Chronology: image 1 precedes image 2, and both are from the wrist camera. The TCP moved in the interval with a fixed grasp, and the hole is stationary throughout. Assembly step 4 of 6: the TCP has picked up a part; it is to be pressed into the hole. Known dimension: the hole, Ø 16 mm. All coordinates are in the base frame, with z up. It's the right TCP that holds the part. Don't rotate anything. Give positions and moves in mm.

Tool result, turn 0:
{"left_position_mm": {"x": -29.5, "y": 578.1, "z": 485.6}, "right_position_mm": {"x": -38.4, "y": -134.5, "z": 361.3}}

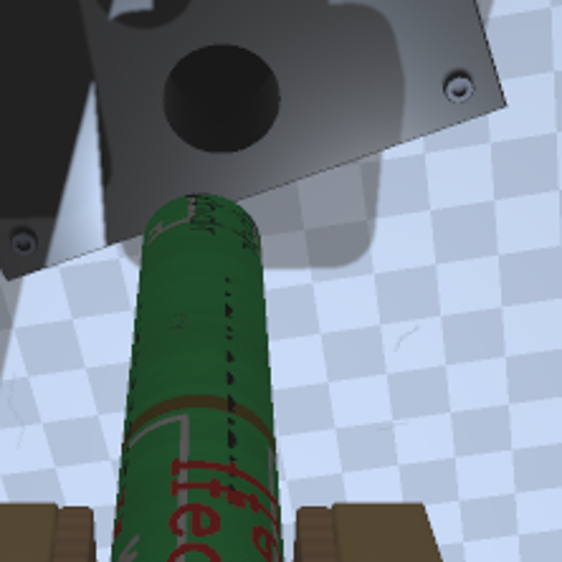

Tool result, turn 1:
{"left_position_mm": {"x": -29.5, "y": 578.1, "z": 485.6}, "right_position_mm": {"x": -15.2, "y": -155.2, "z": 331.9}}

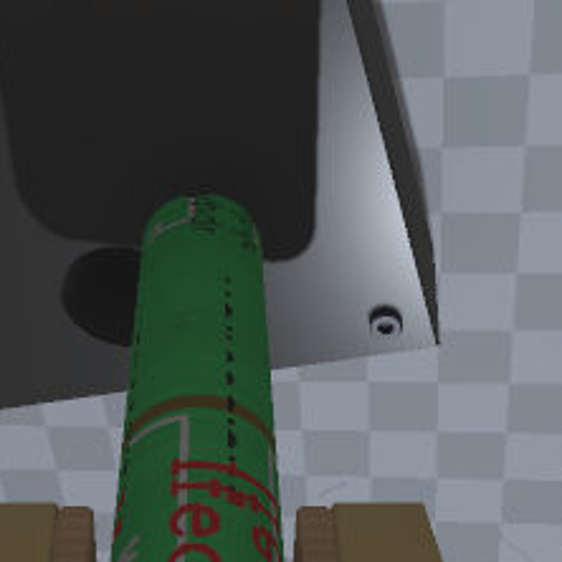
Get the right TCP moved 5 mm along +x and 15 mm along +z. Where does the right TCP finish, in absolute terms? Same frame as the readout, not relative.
{"x": -10.2, "y": -155.2, "z": 346.9}

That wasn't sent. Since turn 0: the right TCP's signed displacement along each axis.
{"x": 23.2, "y": -20.7, "z": -29.4}

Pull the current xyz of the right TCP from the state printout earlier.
{"x": -15.2, "y": -155.2, "z": 331.9}
